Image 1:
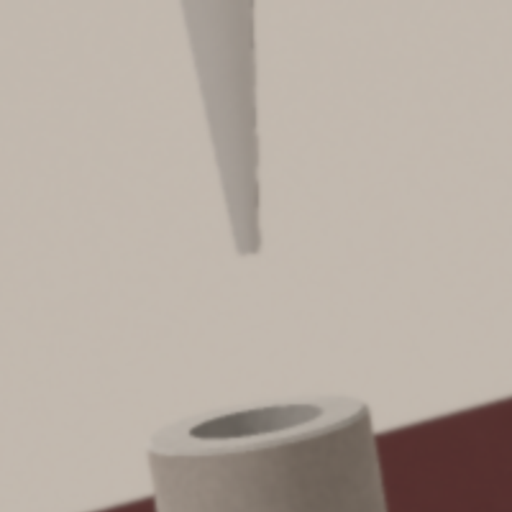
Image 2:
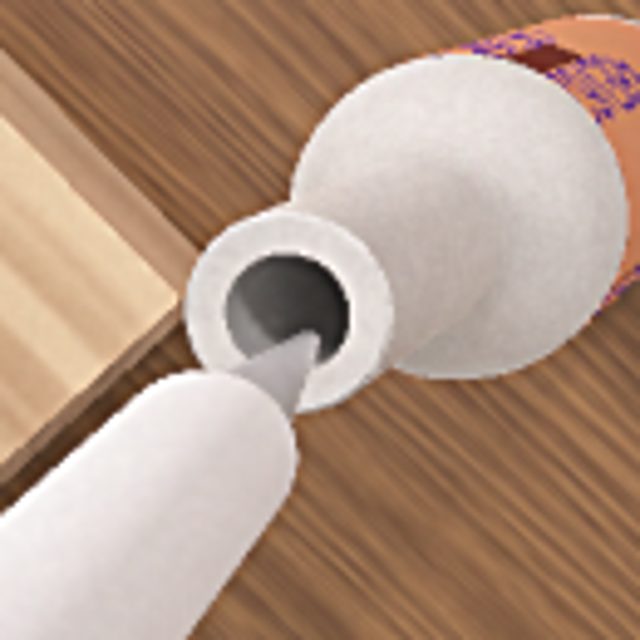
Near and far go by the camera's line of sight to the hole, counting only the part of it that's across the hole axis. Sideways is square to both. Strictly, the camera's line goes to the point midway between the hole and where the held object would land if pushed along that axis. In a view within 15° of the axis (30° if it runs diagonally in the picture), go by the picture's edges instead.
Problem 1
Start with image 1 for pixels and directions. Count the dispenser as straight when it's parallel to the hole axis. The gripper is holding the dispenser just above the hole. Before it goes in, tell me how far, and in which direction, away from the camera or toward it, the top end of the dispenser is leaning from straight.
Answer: 7.7 degrees, away from the camera
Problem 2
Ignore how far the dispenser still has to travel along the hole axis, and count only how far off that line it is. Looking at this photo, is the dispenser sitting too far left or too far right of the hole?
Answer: It's sitting too far right.
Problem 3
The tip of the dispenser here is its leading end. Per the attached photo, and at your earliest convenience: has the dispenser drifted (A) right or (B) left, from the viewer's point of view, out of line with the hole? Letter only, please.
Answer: A
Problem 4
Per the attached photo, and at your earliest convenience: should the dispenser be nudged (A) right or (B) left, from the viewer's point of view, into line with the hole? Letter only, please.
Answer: B
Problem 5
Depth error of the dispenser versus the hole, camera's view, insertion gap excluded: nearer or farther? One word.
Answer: farther
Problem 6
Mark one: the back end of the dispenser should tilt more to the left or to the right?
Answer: left
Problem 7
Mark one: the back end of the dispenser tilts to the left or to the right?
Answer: right
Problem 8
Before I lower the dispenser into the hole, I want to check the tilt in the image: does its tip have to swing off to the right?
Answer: Yes
